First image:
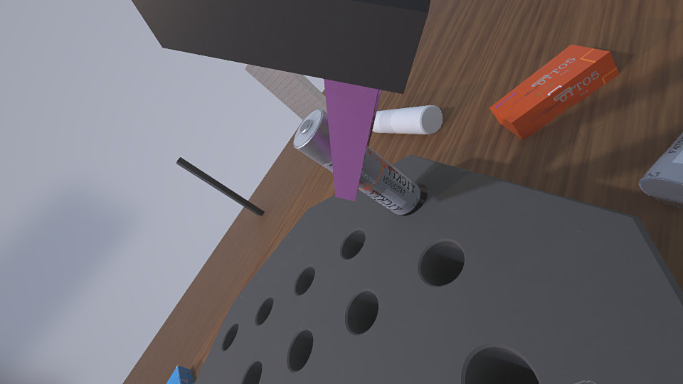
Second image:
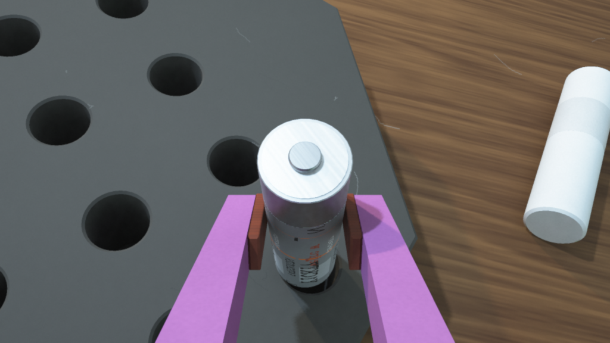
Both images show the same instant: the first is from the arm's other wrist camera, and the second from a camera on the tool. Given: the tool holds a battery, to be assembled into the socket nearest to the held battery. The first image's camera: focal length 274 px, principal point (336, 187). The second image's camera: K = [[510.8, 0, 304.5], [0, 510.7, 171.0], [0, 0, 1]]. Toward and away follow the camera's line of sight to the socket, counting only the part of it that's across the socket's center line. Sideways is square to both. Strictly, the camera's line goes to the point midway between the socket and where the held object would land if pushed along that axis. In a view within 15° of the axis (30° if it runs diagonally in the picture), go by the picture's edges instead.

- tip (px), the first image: (405, 198)
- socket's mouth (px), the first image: (410, 199)
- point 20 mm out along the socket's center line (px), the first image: (386, 176)
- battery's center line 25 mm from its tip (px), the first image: (373, 175)
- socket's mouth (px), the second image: (310, 262)
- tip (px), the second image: (305, 257)
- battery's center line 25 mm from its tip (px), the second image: (305, 229)
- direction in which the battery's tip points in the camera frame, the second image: [0.00, 0.44, 0.90]
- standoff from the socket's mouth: 3.8 mm
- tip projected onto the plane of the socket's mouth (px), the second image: (303, 262)
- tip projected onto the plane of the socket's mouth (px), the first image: (409, 202)

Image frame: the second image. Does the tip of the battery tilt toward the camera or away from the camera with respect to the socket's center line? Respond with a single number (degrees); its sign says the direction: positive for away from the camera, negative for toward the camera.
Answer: 7

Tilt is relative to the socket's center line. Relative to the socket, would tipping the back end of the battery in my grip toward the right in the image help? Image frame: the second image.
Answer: Yes

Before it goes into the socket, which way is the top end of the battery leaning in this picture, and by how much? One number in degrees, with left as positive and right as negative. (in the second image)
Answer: 7°

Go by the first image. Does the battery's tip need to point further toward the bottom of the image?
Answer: Yes
